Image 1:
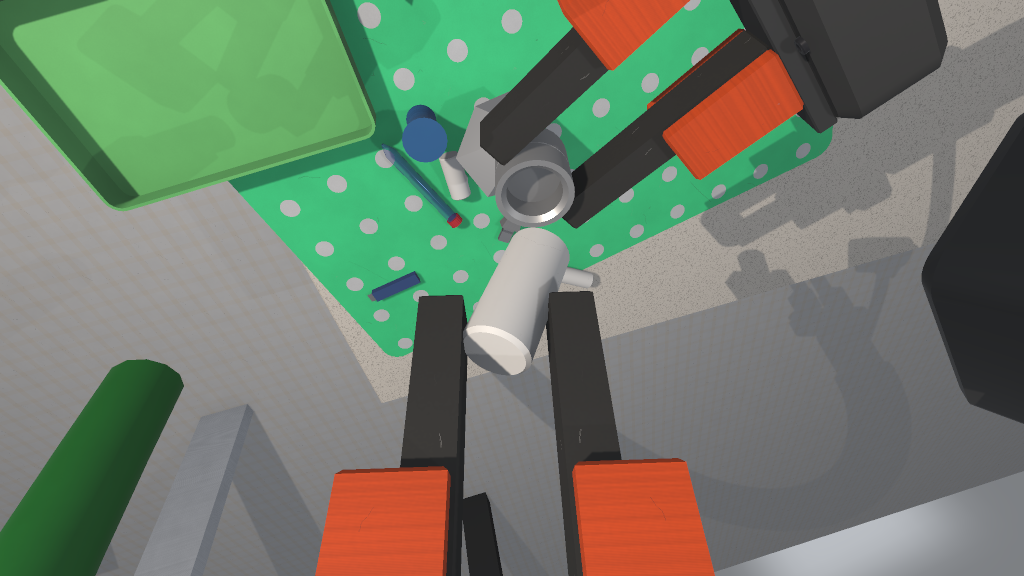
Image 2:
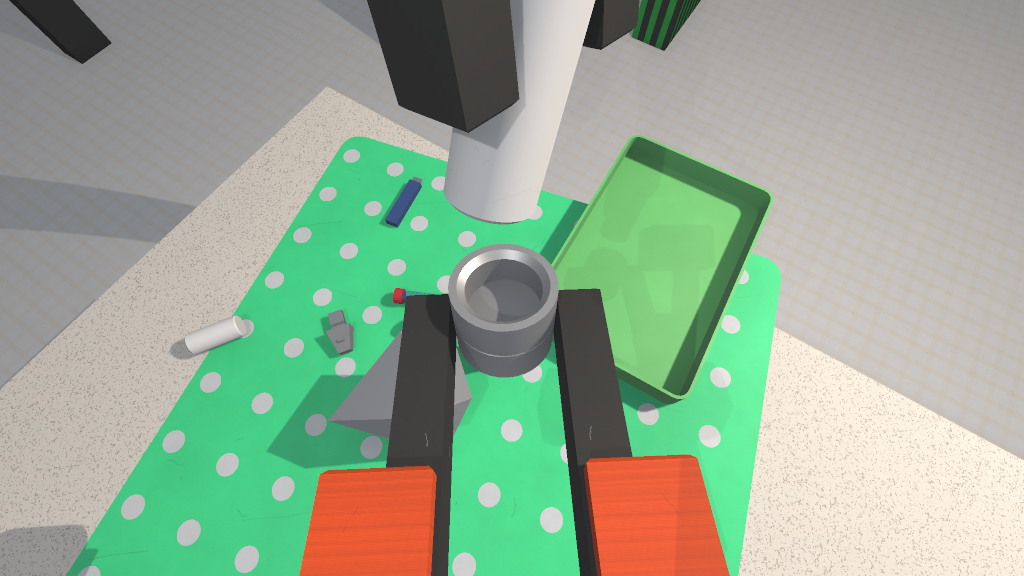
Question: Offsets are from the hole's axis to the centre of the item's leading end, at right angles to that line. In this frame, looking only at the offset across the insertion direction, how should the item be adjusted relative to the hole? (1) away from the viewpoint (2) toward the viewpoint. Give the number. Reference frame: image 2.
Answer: 2

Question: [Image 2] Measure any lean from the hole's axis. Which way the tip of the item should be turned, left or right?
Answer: It should be turned to the right.

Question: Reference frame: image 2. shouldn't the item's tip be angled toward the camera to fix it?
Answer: no

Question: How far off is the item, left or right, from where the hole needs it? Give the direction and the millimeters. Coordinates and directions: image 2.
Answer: 2 mm left
